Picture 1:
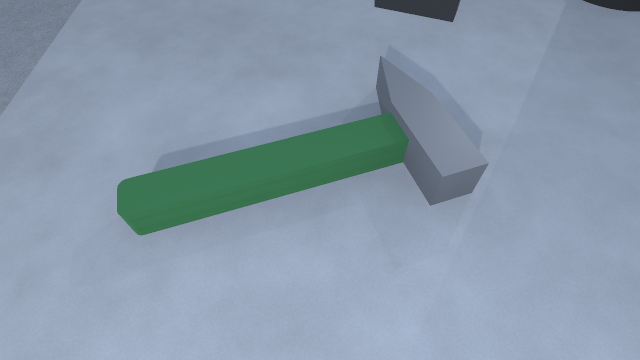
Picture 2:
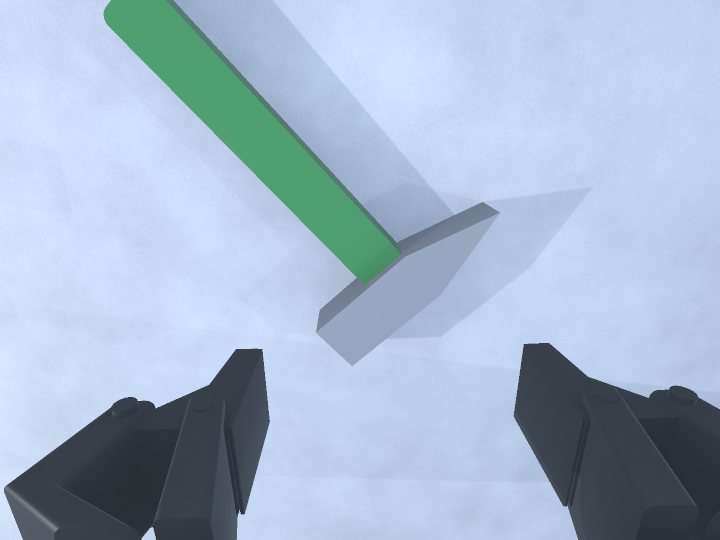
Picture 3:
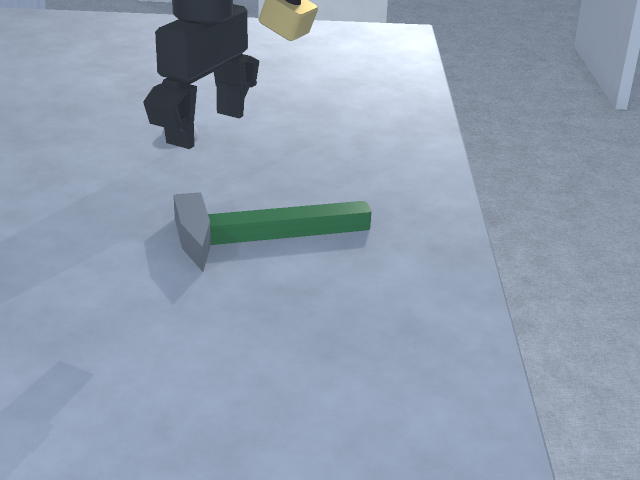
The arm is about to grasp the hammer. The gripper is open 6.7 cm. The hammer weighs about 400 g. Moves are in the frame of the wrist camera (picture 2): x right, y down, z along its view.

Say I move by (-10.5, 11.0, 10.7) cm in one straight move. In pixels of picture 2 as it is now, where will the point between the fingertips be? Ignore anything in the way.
(177, 536)

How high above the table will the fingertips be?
3.7 cm

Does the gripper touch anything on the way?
No.

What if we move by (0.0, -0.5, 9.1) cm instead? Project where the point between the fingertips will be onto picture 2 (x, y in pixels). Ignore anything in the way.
(377, 321)

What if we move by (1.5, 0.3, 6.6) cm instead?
(416, 347)

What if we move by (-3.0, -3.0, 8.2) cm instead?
(314, 270)

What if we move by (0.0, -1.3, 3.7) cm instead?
(384, 317)
